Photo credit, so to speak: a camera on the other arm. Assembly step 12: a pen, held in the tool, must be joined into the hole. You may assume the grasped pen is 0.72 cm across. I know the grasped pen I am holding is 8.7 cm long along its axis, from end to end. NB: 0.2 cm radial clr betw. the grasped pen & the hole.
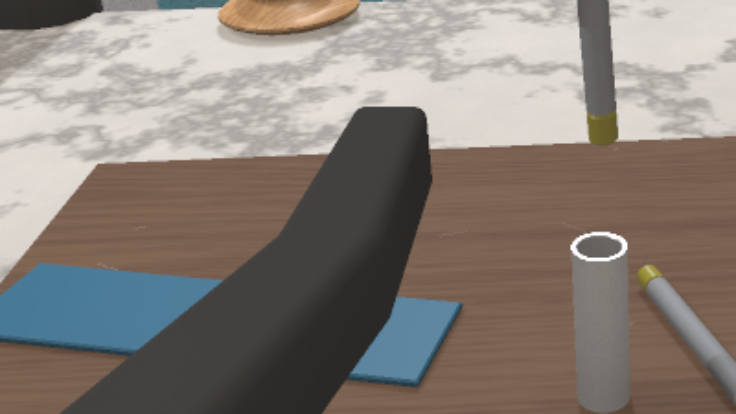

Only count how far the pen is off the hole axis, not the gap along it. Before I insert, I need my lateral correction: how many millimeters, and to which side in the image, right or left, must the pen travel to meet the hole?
2 mm, left

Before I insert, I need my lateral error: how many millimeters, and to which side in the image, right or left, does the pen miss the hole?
2 mm, right

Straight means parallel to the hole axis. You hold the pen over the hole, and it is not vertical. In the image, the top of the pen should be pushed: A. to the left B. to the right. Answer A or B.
B
